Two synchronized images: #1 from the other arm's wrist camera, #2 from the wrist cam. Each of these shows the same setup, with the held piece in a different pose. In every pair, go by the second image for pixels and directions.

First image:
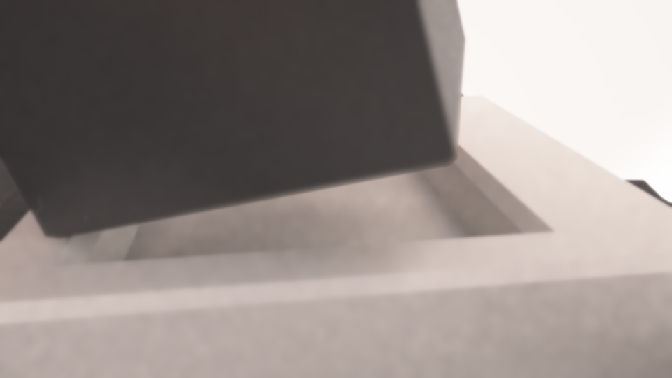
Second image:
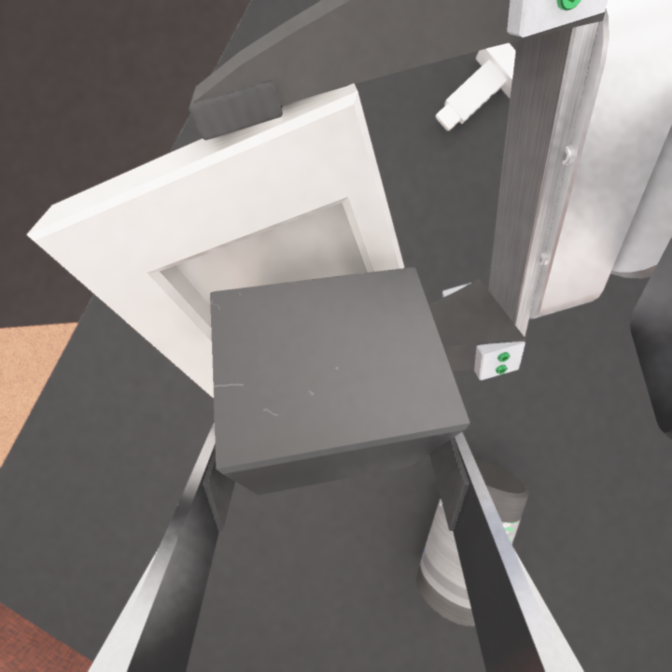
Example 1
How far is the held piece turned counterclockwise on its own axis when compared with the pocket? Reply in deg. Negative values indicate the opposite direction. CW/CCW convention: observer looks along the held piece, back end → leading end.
-20
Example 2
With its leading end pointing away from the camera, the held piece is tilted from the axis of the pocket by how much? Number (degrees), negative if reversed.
-15
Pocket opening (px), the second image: (289, 311)
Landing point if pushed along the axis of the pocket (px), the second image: (314, 306)
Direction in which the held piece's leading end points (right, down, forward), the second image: [-0.18, -0.87, 0.45]

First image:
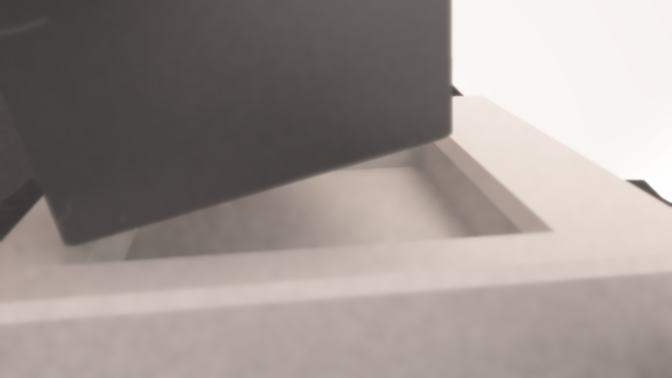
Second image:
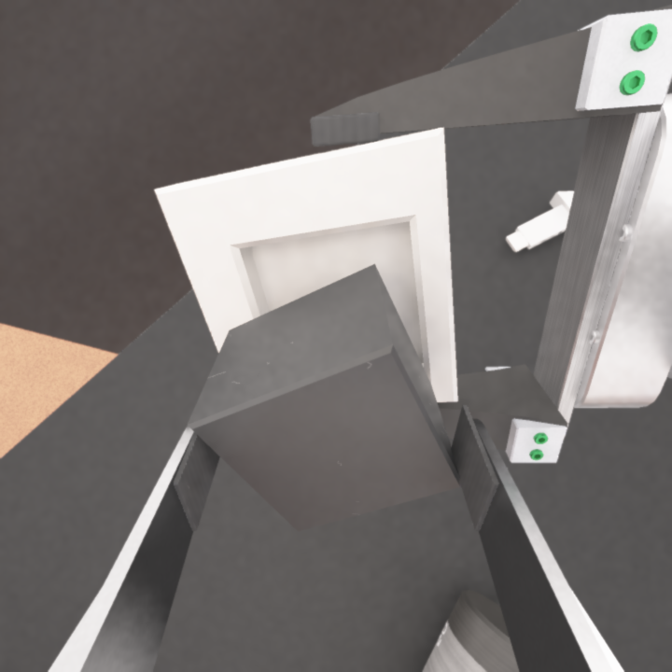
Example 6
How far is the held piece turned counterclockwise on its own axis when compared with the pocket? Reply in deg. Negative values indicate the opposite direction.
+15
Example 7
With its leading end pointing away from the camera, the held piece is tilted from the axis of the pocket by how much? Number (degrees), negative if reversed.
-2
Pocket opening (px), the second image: (335, 317)
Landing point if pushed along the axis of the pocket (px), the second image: (339, 344)
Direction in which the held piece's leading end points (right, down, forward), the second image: [0.00, -0.56, 0.83]

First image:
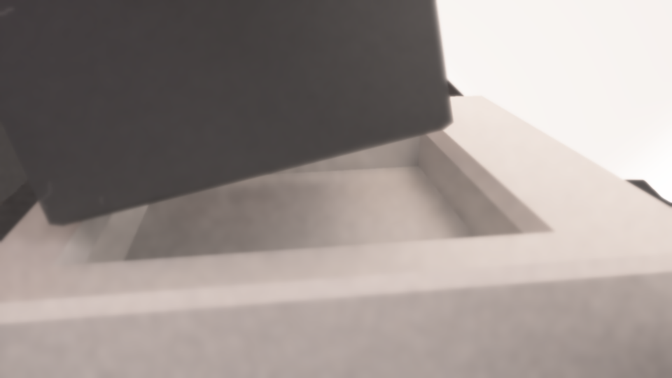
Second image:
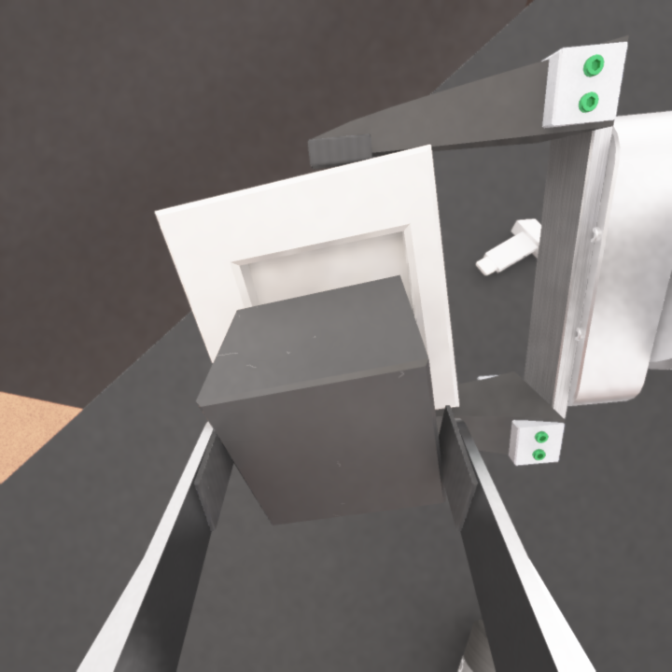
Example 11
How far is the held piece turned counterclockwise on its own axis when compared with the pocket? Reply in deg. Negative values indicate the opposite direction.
+1
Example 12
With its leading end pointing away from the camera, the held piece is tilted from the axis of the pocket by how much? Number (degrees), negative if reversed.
-10
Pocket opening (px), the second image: (336, 328)
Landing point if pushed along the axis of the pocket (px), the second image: (337, 347)
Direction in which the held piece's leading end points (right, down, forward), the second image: [0.00, -0.56, 0.83]

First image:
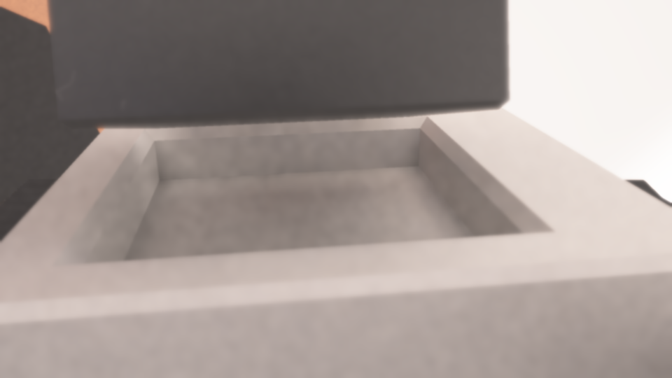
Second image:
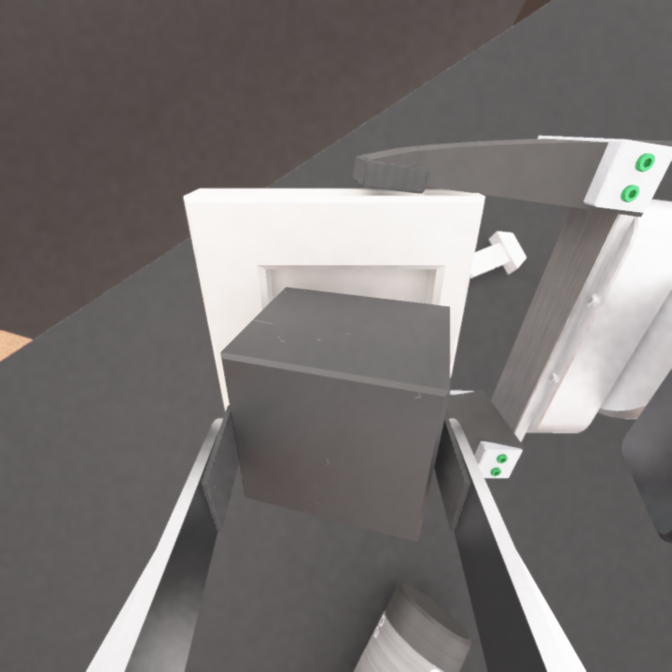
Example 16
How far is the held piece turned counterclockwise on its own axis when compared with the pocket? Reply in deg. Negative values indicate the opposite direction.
-1
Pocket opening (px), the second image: (349, 345)
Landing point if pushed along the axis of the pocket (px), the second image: (359, 349)
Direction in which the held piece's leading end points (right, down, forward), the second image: [0.26, -0.48, 0.84]

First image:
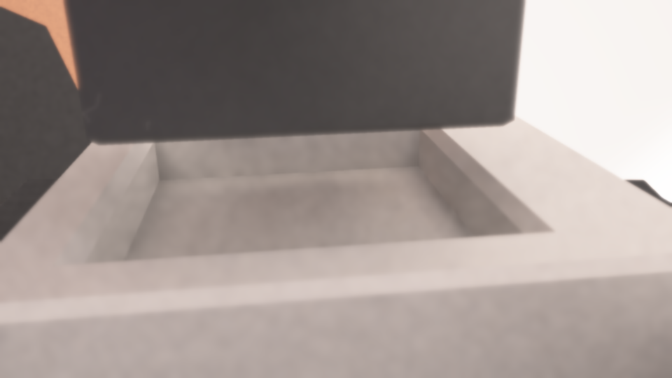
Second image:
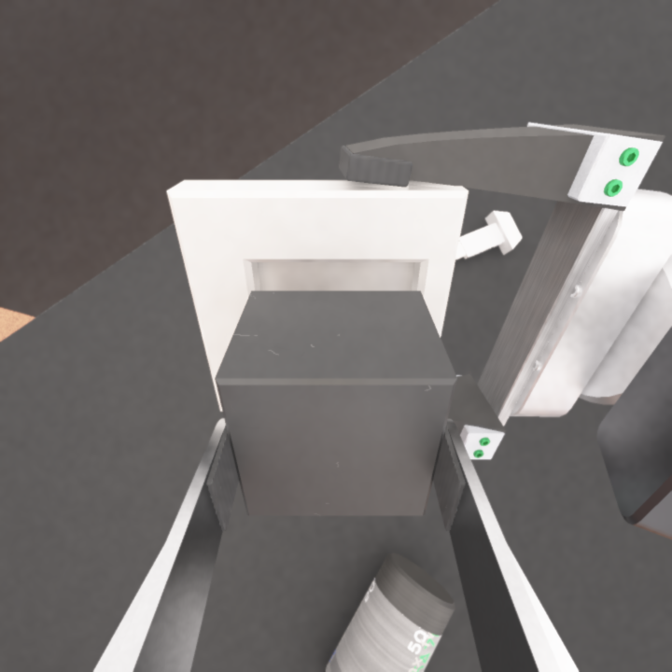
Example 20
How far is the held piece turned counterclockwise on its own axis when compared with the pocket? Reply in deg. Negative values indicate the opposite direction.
0
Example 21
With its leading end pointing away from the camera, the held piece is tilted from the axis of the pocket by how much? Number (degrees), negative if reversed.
0
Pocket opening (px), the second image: (336, 336)
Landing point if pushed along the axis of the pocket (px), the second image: (336, 336)
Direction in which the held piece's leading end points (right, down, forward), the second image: [0.00, -0.56, 0.83]

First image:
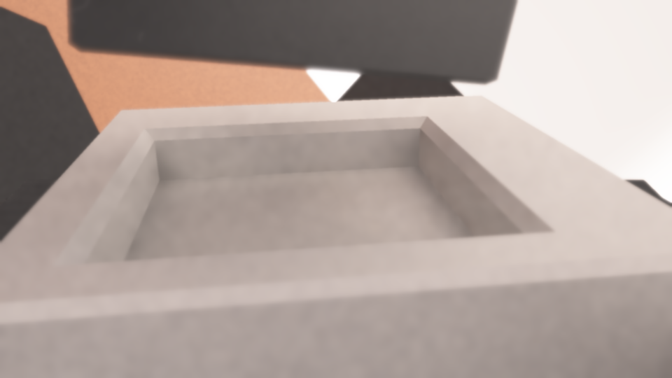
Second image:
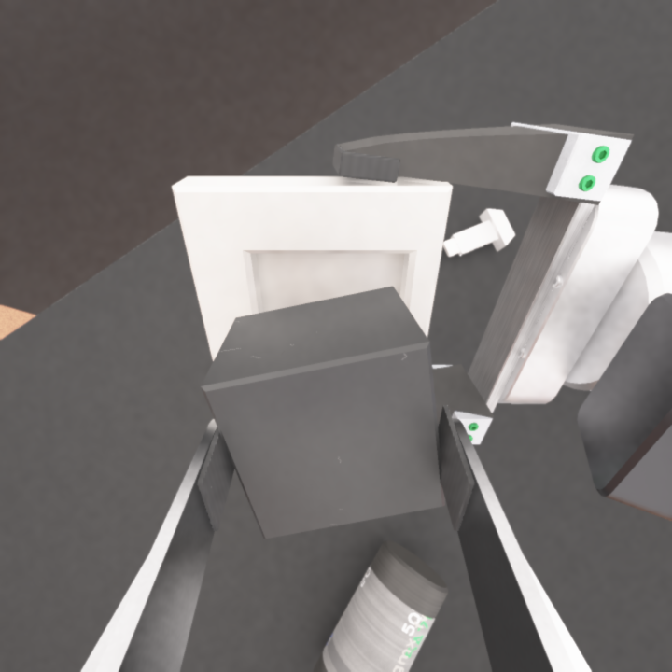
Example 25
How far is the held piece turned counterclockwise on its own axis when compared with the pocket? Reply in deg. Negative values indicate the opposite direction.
+11
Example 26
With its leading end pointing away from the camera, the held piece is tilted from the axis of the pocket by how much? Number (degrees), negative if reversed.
+9
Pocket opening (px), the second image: (330, 324)
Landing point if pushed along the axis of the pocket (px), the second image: (330, 333)
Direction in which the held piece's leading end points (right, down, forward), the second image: [-0.06, -0.42, 0.91]
